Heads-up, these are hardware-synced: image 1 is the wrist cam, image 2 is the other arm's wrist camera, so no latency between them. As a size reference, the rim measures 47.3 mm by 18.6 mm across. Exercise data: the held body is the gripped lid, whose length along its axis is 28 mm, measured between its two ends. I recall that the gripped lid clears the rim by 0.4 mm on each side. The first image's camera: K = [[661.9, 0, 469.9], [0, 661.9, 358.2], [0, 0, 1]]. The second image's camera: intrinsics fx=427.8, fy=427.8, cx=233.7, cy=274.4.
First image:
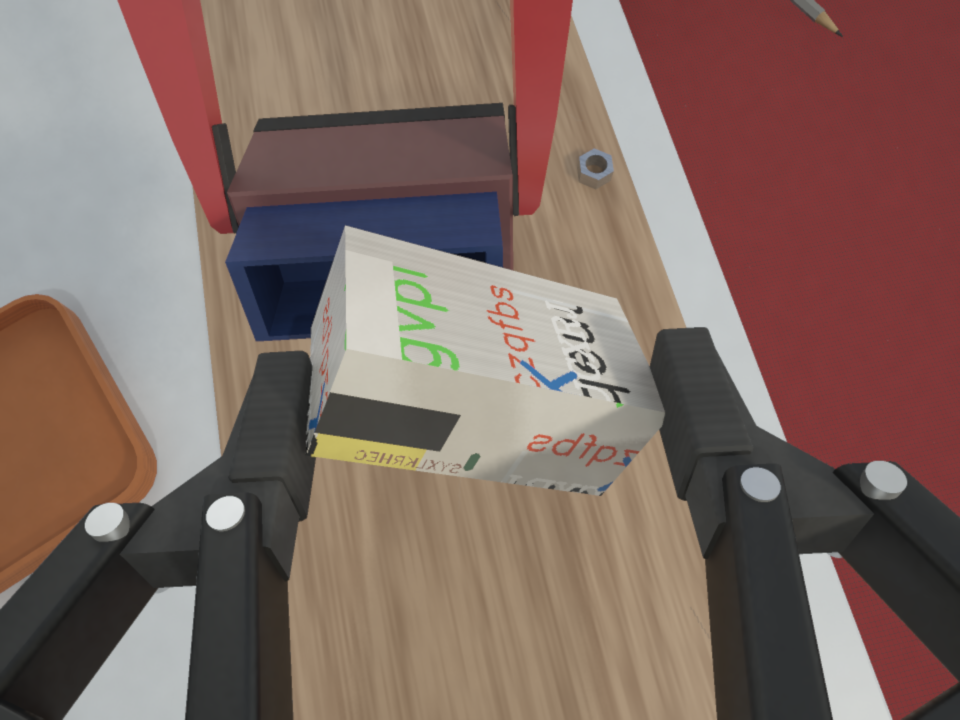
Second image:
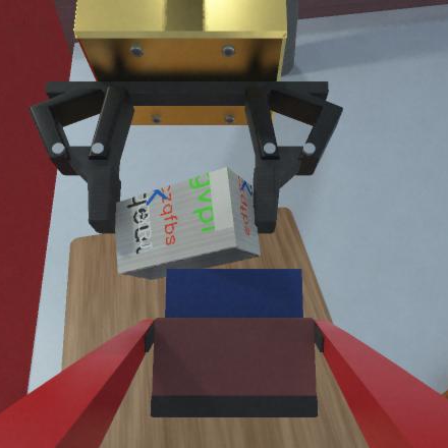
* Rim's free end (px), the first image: [372, 296]
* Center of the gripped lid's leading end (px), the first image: [467, 311]
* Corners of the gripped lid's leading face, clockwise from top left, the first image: [345, 224], [616, 297], [561, 378], [311, 326]
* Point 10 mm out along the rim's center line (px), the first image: [367, 333]
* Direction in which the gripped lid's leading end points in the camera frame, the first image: [-0.14, -0.69, 0.71]
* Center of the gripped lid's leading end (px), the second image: [189, 265]
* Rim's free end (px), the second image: [234, 273]
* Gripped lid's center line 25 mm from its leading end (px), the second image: [183, 202]
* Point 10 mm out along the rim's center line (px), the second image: [234, 247]
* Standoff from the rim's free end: 3.6 mm
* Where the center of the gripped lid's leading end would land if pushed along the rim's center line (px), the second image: [188, 274]
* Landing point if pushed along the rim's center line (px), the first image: [467, 298]

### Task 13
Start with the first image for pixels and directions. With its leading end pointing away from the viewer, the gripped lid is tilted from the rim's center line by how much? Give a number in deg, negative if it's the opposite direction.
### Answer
1

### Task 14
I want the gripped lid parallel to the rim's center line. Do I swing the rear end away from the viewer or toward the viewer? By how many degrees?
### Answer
Away, 1 degree

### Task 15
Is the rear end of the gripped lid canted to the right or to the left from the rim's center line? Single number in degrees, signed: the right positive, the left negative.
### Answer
6

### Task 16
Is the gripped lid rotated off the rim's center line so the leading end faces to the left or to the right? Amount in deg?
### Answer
Left, 6 degrees

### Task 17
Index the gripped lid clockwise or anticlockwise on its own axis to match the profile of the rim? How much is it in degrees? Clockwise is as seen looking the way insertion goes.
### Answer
Anticlockwise, 26 degrees

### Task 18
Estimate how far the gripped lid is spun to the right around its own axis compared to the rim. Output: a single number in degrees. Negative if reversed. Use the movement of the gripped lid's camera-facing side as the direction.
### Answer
26

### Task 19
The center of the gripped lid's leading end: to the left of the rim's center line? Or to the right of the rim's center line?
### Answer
Right

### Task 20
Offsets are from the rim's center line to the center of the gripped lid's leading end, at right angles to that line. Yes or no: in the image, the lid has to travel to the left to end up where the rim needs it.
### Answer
Yes

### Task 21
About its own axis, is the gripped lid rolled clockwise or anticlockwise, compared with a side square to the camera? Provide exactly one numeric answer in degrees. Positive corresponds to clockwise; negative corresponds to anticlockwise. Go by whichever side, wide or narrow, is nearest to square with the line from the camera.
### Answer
32

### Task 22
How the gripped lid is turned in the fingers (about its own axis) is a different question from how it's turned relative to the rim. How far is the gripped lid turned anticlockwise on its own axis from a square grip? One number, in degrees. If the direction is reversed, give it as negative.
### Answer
-26
